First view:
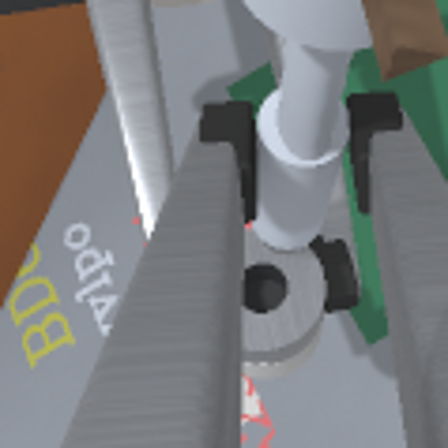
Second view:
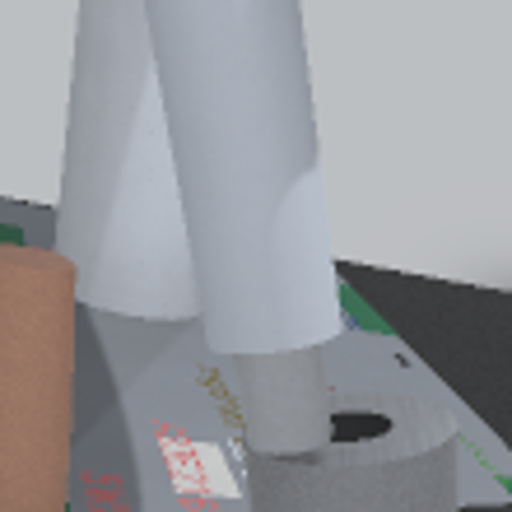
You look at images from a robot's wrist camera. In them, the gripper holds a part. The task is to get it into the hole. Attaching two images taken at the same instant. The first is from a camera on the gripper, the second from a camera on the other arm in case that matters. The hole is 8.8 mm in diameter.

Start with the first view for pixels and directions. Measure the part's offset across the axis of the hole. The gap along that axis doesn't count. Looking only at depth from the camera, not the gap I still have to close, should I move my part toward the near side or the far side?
Toward the near side.

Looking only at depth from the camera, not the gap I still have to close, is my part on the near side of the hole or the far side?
It's on the far side.

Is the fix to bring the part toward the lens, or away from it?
Toward the lens, 8.7 mm.

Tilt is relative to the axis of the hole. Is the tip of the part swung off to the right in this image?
No.

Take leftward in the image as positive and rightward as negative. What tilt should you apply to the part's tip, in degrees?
-4°

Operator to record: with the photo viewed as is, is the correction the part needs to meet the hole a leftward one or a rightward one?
Leftward

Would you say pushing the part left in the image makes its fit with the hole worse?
No
